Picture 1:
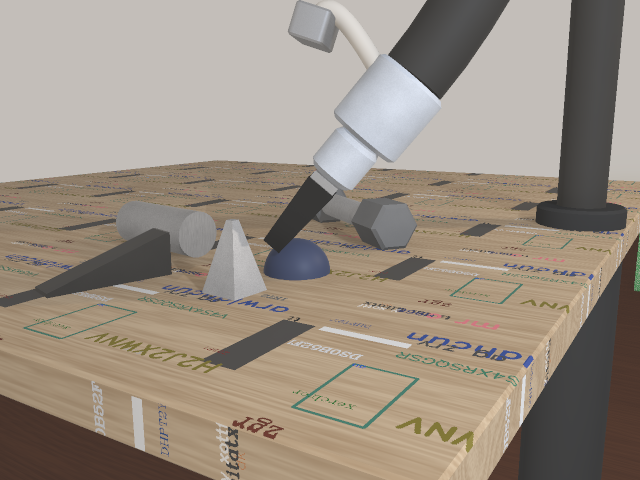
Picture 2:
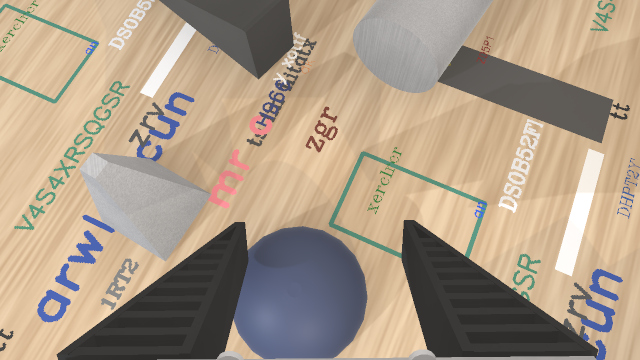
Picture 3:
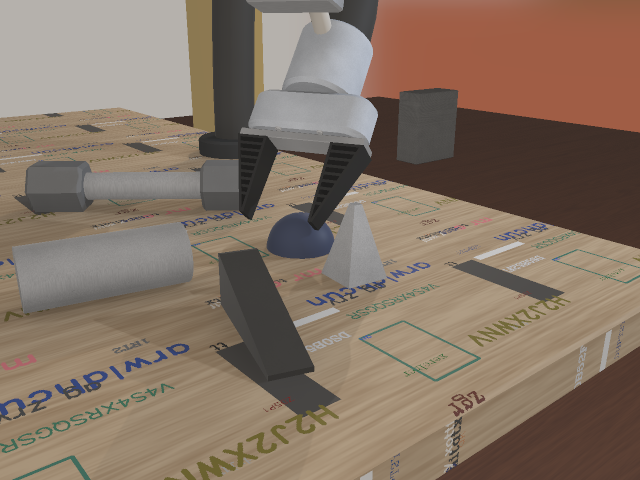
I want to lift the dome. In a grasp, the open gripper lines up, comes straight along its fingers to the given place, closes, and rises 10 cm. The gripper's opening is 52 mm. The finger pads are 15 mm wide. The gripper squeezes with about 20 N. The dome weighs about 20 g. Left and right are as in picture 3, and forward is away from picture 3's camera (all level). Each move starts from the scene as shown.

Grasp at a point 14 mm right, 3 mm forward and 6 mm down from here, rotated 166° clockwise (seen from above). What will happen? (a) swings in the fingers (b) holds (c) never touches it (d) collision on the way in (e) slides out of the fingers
d

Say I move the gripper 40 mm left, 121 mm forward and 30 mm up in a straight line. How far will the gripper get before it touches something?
About 3 mm

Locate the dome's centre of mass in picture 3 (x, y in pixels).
[300, 234]

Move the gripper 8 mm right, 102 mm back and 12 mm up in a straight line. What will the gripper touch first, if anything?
The steel pyramid

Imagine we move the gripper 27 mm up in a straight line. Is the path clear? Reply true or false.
true

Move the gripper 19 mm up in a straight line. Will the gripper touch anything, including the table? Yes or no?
No

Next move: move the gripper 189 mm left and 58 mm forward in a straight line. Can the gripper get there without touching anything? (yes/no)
no
